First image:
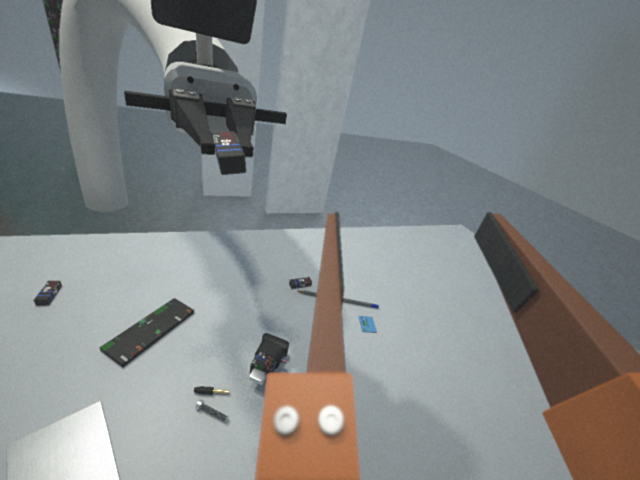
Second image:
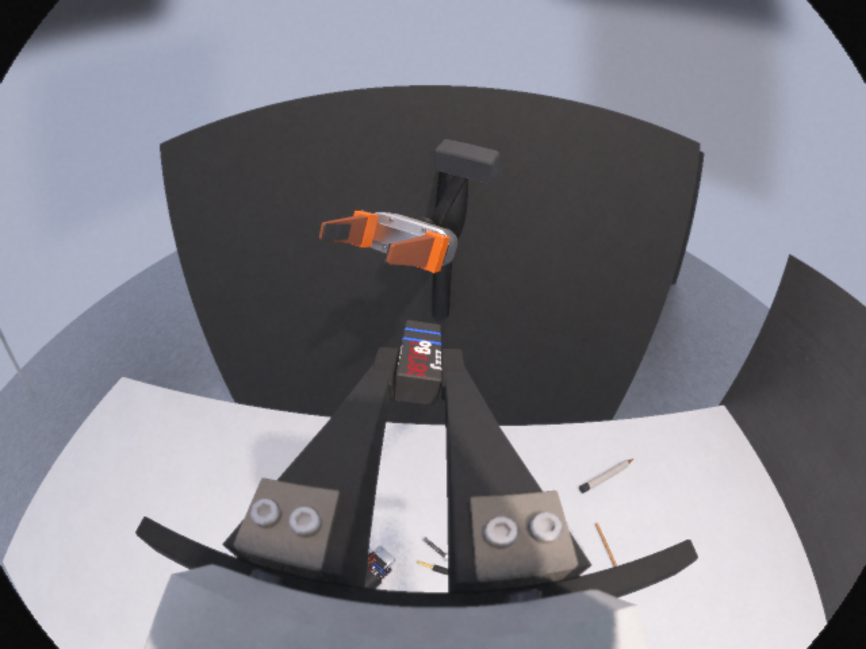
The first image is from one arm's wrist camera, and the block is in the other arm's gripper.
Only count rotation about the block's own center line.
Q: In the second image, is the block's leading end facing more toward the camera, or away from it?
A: away
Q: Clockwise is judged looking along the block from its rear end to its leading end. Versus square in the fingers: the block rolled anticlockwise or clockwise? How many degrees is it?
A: clockwise, 8 degrees
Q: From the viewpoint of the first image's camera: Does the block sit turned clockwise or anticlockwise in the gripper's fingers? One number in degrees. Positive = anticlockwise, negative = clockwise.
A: 8
